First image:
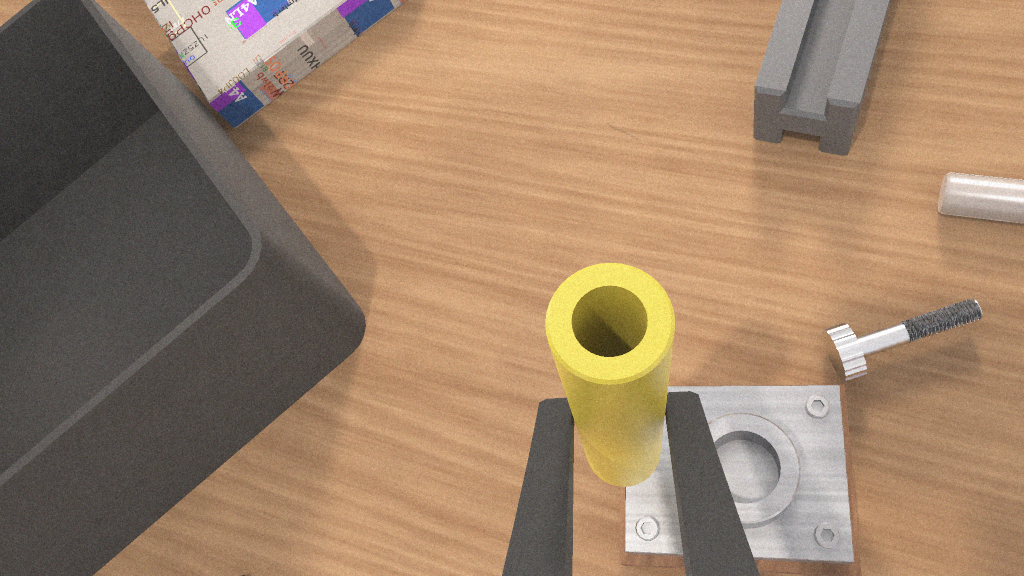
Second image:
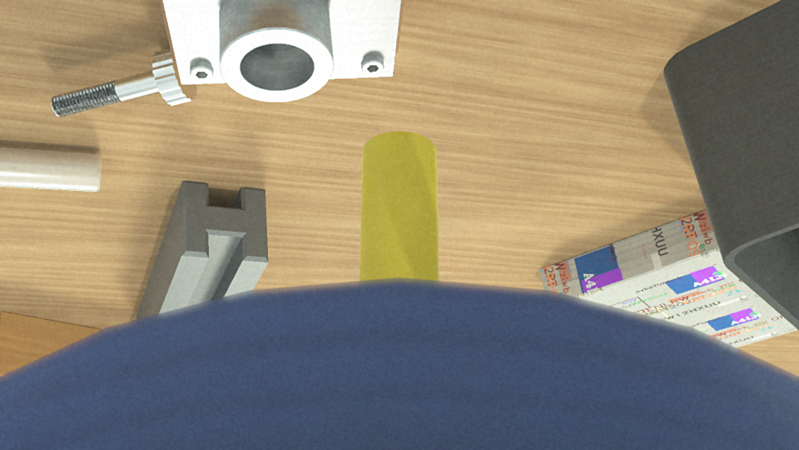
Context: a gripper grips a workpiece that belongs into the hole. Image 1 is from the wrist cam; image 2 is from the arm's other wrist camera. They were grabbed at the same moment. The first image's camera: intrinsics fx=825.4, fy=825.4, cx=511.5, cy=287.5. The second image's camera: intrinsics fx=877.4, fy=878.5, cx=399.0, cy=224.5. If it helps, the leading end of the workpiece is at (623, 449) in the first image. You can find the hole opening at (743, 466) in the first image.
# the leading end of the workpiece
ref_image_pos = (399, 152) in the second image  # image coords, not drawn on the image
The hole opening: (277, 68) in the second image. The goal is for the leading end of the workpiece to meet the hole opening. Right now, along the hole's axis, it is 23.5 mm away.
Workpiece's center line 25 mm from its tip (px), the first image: (620, 422)
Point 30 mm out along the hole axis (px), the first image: (743, 442)
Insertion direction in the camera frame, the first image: [0.25, 0.35, 0.90]
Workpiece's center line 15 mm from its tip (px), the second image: (399, 216)
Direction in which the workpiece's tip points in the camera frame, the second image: [0.00, -0.88, 0.47]
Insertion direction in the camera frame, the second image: [-0.11, -0.87, 0.48]
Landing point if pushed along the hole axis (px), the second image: (387, 62)
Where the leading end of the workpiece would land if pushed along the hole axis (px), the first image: (636, 467)
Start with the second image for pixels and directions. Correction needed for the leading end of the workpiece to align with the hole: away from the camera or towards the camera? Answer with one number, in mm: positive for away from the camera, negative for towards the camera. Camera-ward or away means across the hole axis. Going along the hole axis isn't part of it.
-1.1
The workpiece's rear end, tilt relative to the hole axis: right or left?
Left
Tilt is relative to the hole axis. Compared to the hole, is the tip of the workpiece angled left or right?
Right.
